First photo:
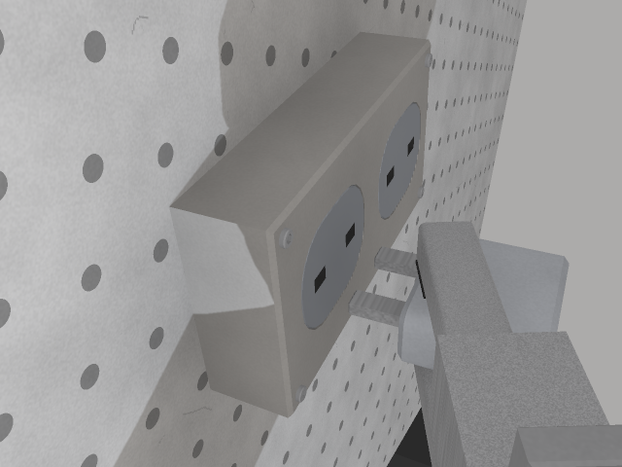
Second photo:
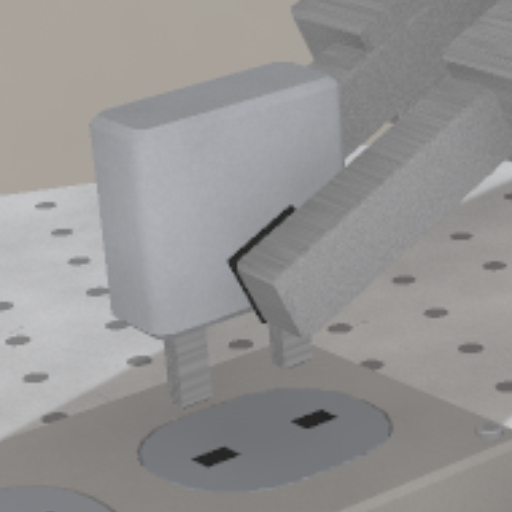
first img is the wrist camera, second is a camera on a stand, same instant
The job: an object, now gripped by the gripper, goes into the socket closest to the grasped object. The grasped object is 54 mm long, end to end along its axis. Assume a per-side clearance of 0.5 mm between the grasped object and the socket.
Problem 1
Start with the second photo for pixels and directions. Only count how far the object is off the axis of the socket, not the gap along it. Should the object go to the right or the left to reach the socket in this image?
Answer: The right
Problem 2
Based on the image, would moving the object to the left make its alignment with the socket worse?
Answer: Yes
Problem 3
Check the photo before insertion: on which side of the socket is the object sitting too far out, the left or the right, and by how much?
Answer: The left, 3.4 mm
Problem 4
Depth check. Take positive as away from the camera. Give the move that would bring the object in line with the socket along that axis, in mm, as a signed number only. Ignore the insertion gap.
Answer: -4.5
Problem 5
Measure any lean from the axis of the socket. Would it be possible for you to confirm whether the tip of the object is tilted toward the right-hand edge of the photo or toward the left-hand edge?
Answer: It is tilted toward the right-hand edge.
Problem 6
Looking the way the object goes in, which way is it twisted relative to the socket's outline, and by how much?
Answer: Clockwise, 2°
